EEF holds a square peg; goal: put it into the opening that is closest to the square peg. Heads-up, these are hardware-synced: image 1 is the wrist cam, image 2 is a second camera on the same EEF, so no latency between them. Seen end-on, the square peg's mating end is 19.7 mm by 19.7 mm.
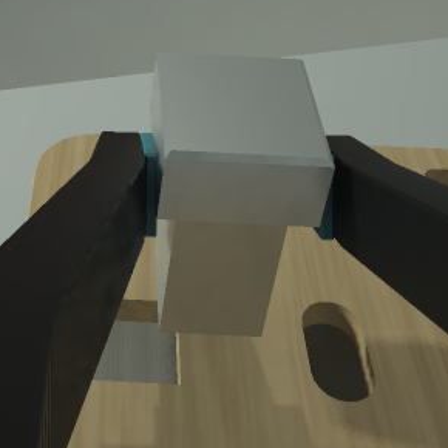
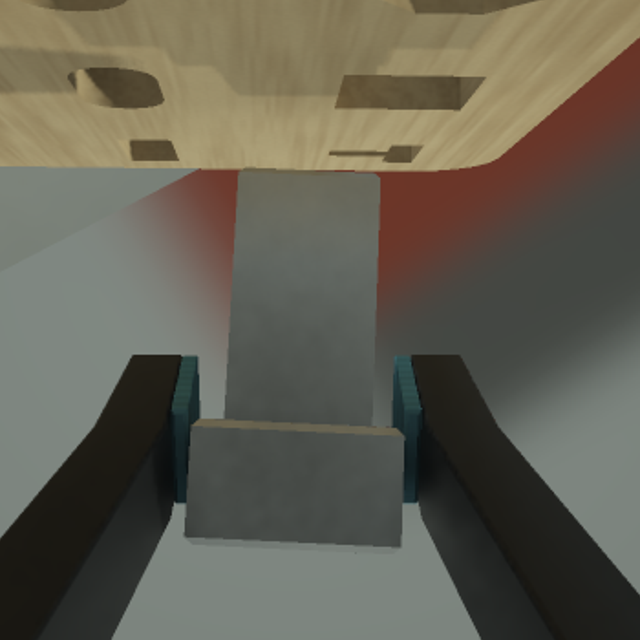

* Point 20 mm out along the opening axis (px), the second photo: (407, 226)
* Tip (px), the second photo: (308, 184)
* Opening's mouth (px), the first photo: (130, 338)
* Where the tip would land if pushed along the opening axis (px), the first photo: (199, 340)
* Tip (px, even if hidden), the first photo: (204, 293)
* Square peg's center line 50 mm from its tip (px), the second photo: (292, 534)
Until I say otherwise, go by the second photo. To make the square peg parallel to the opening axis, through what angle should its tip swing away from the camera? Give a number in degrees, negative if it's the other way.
-3
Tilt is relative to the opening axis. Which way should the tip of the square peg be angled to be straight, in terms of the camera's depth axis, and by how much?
Toward the camera, 3°
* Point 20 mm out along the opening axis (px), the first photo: (134, 270)
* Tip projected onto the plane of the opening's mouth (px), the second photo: (309, 92)
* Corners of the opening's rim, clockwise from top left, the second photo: (344, 74), (486, 76), (460, 110), (334, 108)
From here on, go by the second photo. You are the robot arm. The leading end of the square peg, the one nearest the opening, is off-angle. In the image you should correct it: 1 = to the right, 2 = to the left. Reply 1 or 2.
2
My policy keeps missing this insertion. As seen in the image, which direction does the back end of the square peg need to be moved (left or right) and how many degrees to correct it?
Right, 2 degrees
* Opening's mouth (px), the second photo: (406, 93)
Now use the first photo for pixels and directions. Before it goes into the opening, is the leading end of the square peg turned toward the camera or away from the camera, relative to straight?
away
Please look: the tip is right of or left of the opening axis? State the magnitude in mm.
Right, 14.3 mm
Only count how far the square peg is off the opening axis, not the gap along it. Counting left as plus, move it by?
14.3 mm
